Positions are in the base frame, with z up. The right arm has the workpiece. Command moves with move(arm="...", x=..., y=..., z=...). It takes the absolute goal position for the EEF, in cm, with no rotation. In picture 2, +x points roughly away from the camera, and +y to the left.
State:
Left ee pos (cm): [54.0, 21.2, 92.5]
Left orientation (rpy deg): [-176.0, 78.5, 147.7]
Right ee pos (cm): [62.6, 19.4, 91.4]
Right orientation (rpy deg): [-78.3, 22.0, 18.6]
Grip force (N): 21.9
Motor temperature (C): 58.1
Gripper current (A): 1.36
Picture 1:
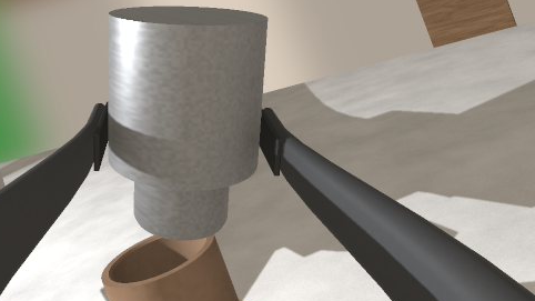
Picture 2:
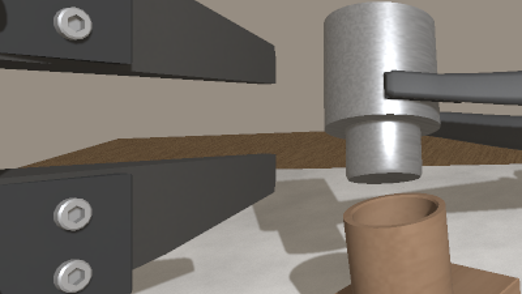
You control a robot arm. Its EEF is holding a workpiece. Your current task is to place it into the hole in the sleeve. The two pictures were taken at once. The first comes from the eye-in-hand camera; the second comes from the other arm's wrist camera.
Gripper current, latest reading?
1.36 A
